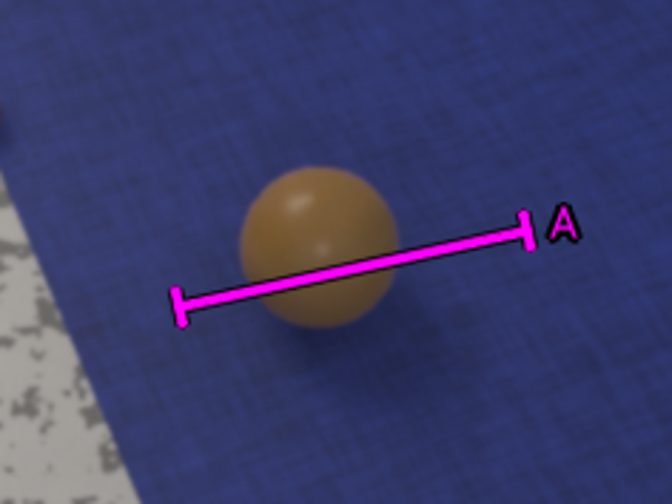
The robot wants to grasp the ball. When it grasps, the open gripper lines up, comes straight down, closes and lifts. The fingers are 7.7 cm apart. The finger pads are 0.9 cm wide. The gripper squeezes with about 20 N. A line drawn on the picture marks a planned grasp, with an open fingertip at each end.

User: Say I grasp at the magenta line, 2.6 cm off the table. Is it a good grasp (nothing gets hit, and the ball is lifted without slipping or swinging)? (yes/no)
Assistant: no
